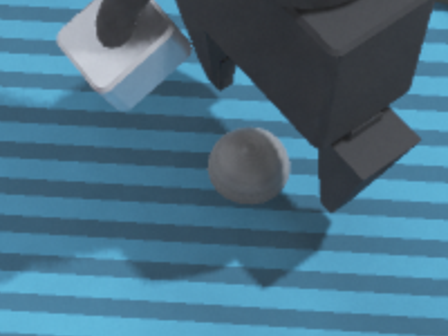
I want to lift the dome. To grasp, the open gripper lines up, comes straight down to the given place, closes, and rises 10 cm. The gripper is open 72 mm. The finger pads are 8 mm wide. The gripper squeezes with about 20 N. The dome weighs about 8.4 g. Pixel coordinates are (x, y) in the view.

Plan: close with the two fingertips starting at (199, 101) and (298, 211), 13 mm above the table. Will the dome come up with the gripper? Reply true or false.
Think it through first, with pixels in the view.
Way in: clear.
The fingers overlap it by 6 mm from their tips.
They meet a corner or a slope.
That's too steep for friction to hold.
Answer: false
